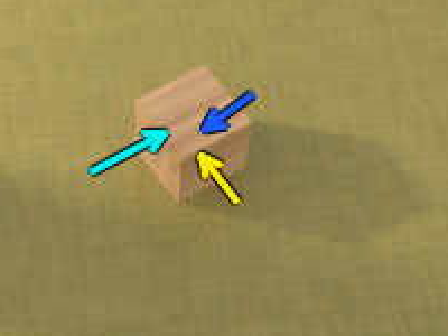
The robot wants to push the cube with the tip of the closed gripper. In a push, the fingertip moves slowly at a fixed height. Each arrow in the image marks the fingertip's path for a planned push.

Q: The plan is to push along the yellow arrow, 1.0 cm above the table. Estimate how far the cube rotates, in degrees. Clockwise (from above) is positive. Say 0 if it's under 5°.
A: 0
